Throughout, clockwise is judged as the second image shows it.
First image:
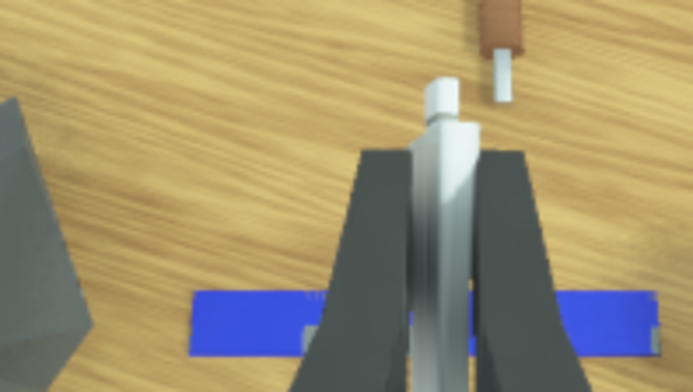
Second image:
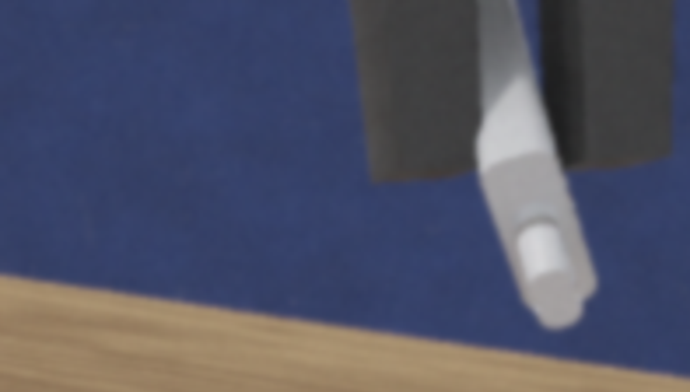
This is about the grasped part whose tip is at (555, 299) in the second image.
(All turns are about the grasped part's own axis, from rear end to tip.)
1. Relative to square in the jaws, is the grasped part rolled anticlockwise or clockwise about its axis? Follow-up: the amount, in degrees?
19 degrees anticlockwise

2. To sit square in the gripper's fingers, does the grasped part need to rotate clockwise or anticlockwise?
Clockwise
